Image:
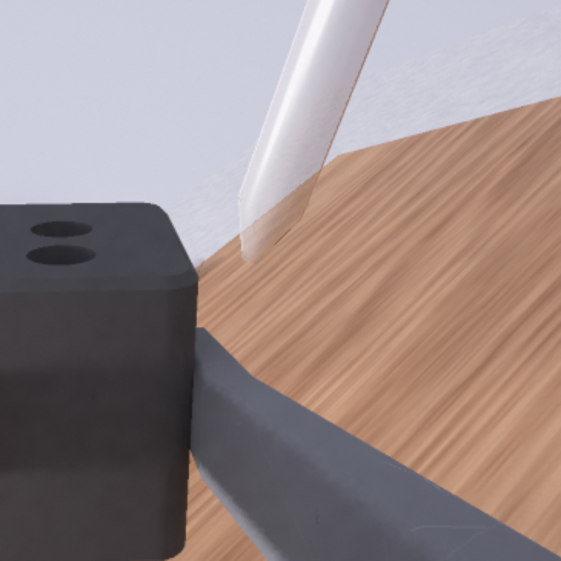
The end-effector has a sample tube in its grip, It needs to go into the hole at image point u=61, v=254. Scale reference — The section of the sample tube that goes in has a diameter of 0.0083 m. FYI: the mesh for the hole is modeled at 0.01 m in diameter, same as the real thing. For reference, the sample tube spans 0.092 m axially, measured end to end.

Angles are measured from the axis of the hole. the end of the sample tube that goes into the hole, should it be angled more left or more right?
right

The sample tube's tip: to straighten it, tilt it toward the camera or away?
Toward, by 5.2°.

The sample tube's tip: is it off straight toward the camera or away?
Away, by 5.2°.

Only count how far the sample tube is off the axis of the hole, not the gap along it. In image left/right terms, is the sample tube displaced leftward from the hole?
No

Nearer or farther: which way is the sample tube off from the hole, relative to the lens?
Nearer
